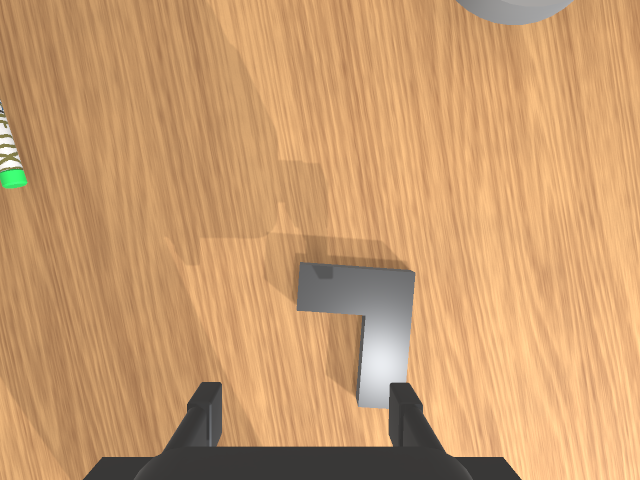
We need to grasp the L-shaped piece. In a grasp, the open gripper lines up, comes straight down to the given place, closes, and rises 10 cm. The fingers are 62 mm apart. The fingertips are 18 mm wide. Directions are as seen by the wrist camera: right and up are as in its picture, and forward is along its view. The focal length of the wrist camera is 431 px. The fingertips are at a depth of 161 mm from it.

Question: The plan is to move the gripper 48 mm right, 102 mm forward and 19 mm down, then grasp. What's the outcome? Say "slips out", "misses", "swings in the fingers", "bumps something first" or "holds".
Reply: misses

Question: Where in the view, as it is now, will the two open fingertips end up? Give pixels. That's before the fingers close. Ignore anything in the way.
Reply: (339, 375) and (440, 375)

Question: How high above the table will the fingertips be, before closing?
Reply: 23 mm

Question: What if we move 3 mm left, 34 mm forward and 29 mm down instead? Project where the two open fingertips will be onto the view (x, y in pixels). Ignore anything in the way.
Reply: (232, 444) and (370, 444)

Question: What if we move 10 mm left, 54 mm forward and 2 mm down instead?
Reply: (227, 370) and (352, 370)
